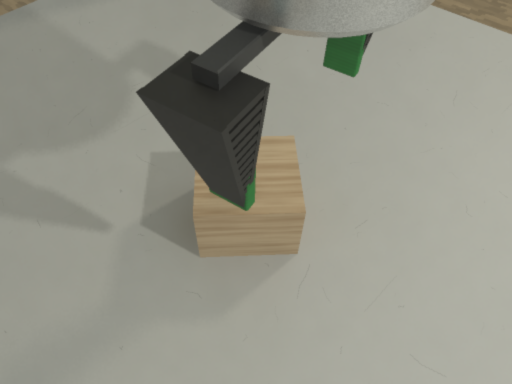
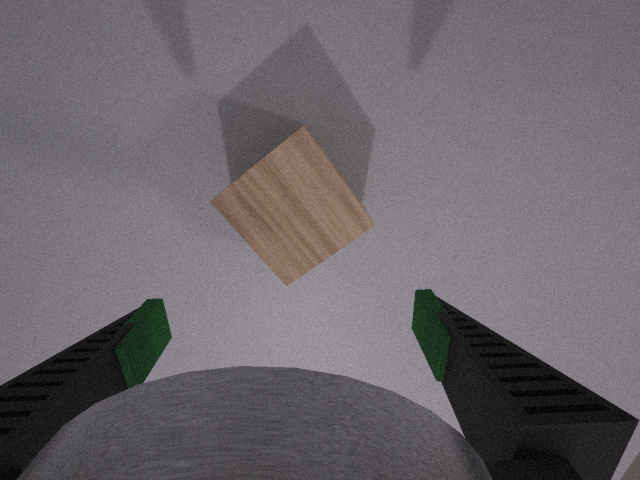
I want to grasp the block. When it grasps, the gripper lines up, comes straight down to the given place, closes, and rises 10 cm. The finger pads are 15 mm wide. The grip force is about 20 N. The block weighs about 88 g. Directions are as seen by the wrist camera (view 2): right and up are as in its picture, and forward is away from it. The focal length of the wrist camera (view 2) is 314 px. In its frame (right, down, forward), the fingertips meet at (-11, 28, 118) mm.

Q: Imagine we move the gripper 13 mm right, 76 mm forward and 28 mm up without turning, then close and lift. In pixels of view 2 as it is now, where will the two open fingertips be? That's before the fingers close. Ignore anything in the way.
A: (249, 241) and (398, 236)

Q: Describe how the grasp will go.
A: It slips out as the fingers close.
